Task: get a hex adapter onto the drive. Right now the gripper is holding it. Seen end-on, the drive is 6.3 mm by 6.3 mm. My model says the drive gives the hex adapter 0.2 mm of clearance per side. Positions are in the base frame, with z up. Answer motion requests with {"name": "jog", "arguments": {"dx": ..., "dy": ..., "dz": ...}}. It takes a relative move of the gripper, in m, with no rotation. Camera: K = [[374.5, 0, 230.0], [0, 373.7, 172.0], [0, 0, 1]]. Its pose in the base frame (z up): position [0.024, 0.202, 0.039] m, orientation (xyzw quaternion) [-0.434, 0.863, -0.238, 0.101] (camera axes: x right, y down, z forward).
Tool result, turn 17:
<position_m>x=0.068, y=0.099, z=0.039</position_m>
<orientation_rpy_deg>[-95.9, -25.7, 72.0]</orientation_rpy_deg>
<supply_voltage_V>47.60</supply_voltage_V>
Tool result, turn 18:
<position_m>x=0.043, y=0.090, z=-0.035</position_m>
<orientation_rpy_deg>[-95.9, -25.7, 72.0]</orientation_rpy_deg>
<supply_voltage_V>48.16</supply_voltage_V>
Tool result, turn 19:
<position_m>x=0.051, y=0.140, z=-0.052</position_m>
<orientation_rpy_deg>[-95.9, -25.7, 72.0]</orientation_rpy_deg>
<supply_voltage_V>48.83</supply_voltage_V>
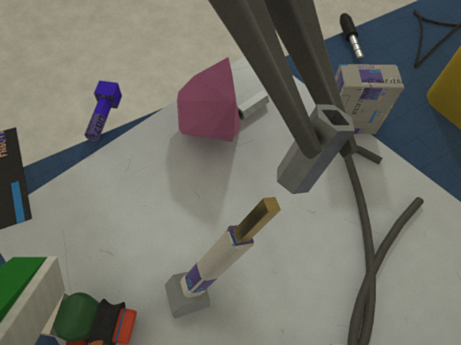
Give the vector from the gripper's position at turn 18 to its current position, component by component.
x=0.008, y=0.050, z=-0.017
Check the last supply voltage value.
48.83 V
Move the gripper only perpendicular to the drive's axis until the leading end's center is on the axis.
{"name": "jog", "arguments": {"dx": 0.001, "dy": -0.007, "dz": -0.003}}
